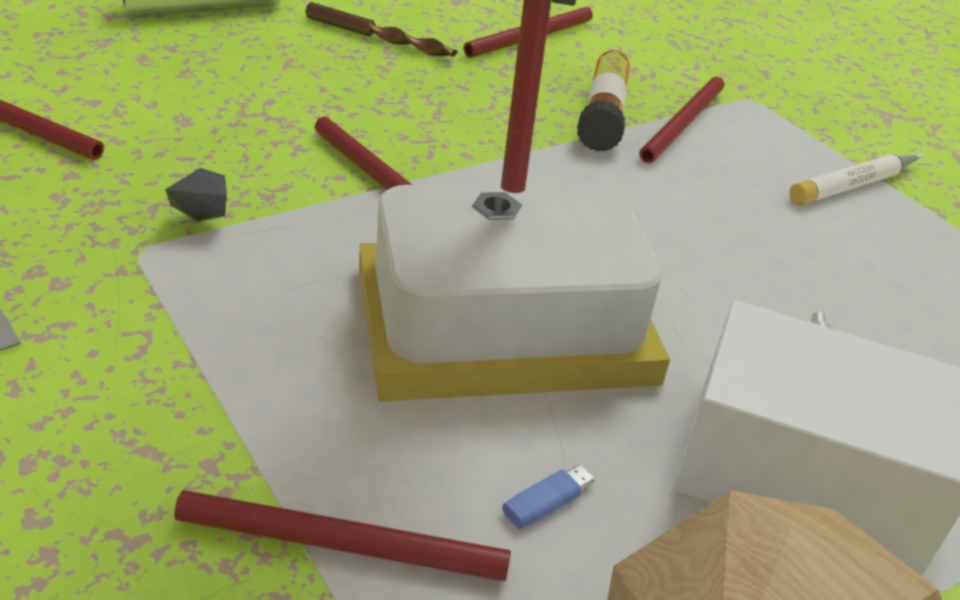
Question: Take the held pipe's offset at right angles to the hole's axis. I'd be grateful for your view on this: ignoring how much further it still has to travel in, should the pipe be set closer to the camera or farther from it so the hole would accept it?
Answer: farther

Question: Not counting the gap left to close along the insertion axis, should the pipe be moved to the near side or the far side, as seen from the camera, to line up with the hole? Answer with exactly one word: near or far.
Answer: far

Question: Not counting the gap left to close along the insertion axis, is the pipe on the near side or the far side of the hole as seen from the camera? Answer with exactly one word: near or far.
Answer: near

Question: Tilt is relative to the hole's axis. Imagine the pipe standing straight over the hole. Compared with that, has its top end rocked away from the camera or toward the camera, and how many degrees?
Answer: Away from the camera, 5 degrees.

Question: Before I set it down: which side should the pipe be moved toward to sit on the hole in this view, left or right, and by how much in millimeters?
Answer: Left, 4.9 millimeters

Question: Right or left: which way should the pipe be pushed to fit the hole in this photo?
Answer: It should be pushed to the left.

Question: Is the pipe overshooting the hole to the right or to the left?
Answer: right
